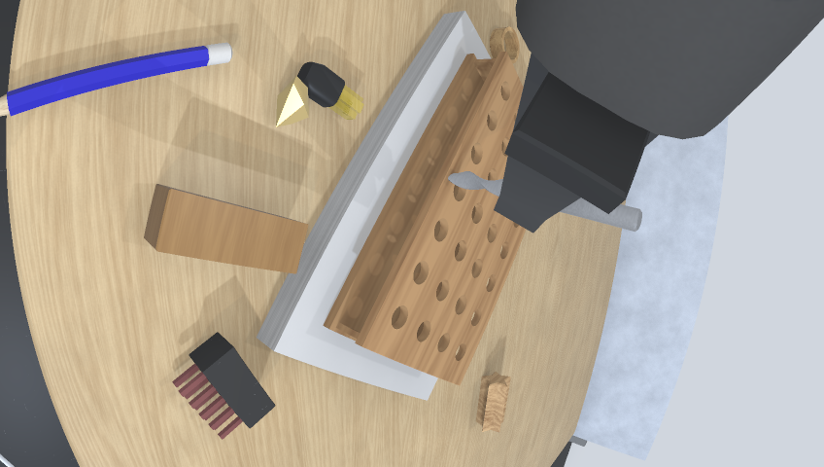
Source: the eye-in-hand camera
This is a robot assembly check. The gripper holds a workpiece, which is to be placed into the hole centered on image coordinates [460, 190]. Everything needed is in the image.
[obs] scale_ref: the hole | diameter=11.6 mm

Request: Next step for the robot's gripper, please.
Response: Tilt the workpiece's rear end 3.8 degrees toward the top of the picture and 5.0 degrees to the far side, pivoting on its leading end. Move the workpiece 6.0 mm toward the bottom of the picture and 7.9 mm to the far side. Then guide it straight in.
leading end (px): [453, 177]
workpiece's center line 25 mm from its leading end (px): [495, 186]
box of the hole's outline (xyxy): [453, 178, 466, 201]
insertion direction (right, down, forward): [-0.77, -0.18, 0.62]
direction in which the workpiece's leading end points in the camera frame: [-0.70, -0.25, 0.67]

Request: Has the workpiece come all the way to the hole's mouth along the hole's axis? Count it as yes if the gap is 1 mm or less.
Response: yes
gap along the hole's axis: 0.6 mm
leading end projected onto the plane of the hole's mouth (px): [452, 177]
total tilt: 6.3 degrees
